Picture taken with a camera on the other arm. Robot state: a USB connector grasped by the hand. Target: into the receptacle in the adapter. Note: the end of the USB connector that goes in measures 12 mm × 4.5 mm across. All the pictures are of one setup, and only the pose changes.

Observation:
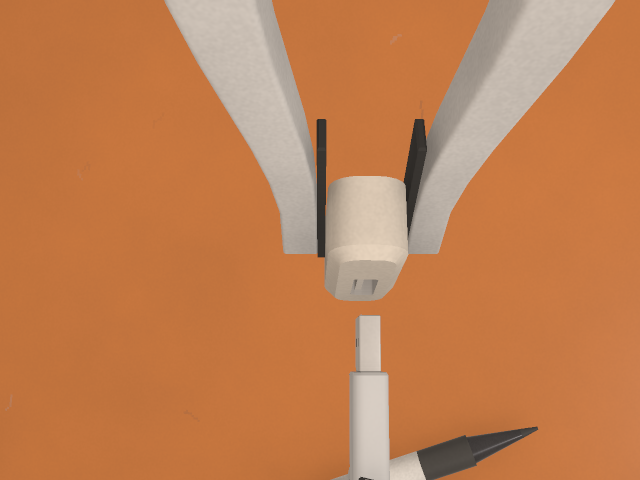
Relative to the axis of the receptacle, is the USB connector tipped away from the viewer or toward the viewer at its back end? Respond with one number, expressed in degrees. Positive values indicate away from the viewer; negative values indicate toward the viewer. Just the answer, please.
9
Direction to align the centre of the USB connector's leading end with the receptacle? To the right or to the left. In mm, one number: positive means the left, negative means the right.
1
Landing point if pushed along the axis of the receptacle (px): (367, 296)
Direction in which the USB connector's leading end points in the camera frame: [0.00, -0.98, 0.17]

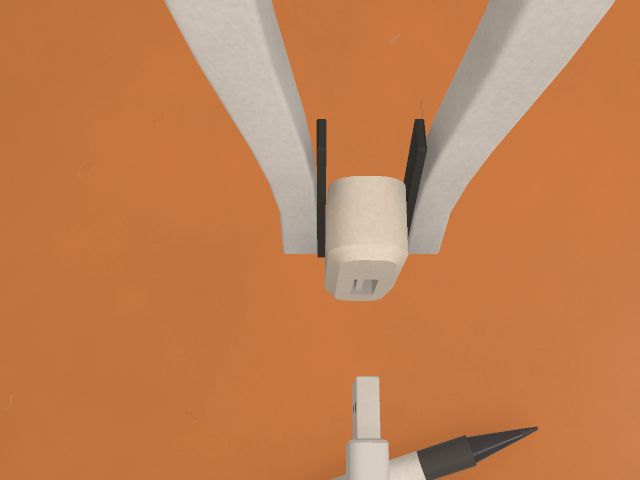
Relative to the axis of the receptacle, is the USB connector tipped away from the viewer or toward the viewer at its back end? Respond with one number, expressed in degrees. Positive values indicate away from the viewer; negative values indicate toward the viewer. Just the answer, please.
0
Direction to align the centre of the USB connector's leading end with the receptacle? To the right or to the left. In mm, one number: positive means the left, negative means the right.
0
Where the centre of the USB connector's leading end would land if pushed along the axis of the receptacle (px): (363, 287)
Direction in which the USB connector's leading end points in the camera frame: [0.00, -0.95, 0.32]

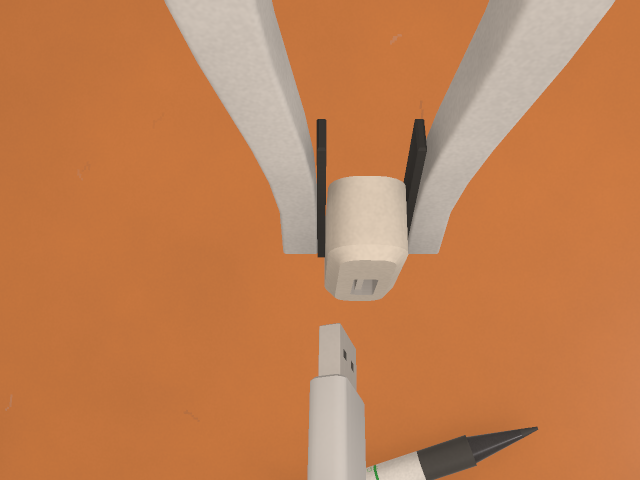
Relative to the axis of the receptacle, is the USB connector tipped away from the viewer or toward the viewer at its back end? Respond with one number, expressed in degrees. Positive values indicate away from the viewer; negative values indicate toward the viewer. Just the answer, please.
-18
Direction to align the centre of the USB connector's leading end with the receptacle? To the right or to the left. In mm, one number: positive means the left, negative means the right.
-5
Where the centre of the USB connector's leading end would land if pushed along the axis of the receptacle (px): (337, 288)
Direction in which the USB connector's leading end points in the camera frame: [0.02, -0.80, 0.59]

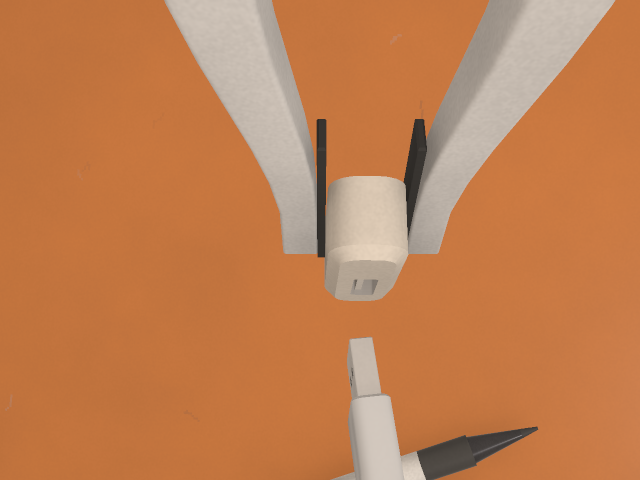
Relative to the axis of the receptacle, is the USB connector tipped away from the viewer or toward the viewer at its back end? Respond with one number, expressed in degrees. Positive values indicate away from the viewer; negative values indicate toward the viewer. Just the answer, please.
-12
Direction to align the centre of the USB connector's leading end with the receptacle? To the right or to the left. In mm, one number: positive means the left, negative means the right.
-1
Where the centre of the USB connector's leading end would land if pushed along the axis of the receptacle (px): (358, 282)
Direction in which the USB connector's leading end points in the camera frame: [-0.11, -0.85, 0.52]

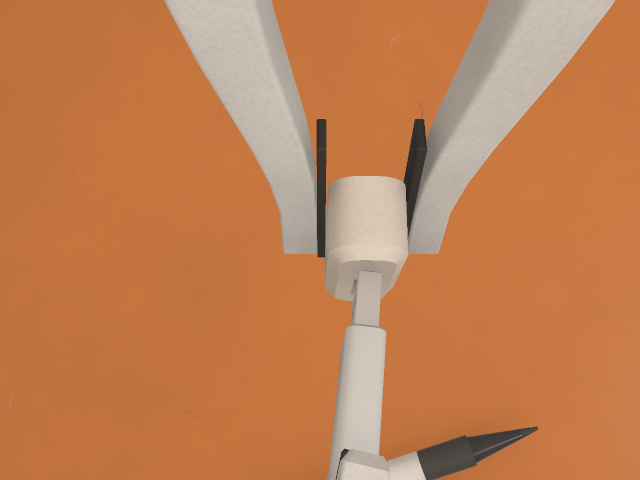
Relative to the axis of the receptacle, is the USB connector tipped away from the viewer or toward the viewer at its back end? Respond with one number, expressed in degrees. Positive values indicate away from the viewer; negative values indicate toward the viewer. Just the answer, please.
-13
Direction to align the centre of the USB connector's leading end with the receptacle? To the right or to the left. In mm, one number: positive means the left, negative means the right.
1
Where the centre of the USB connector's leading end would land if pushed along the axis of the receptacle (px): (367, 274)
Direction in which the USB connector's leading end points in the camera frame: [0.11, -0.85, 0.52]

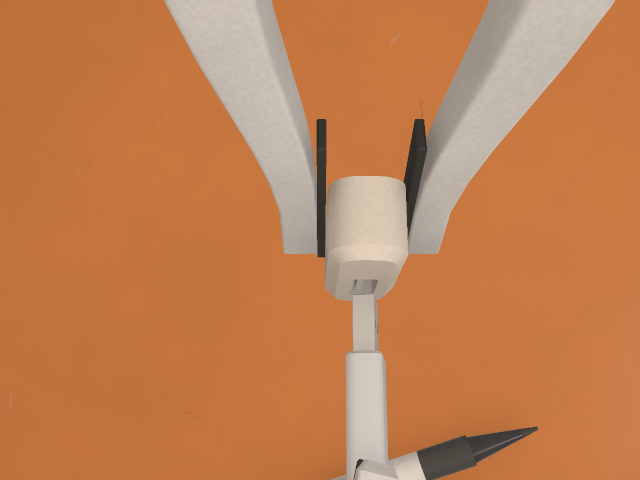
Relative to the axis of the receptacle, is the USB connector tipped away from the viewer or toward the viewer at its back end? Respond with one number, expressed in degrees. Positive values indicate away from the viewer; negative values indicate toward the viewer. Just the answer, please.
0
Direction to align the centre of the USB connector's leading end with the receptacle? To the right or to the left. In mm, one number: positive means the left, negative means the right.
0
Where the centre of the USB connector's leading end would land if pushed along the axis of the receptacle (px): (365, 289)
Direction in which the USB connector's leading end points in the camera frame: [0.00, -0.95, 0.32]

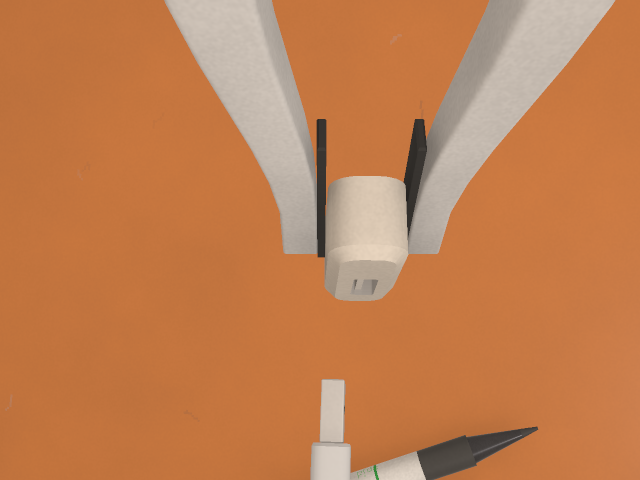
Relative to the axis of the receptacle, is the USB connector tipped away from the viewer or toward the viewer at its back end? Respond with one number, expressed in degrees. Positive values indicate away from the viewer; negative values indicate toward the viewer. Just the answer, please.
2
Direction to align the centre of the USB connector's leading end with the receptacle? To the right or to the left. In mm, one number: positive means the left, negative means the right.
-6
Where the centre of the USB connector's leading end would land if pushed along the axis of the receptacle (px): (333, 287)
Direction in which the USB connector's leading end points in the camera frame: [0.04, -0.96, 0.28]

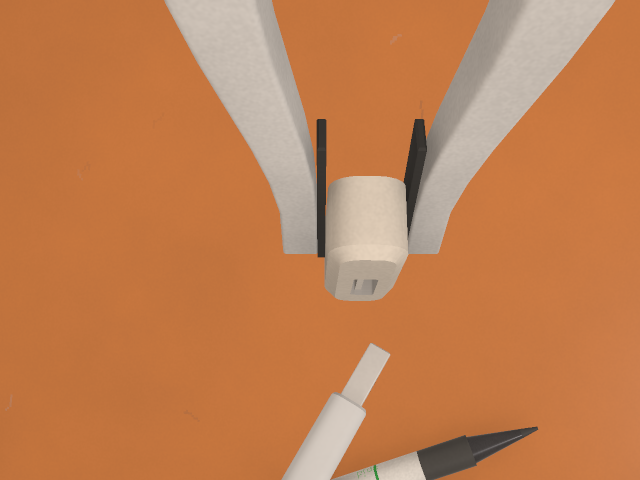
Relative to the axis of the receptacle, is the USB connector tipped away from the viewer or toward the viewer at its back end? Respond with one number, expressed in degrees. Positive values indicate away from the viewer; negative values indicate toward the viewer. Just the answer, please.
-9
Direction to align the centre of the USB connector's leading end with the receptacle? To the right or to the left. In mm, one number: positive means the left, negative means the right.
3
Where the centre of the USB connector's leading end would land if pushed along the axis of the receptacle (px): (375, 283)
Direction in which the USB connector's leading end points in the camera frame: [0.51, -0.78, 0.37]
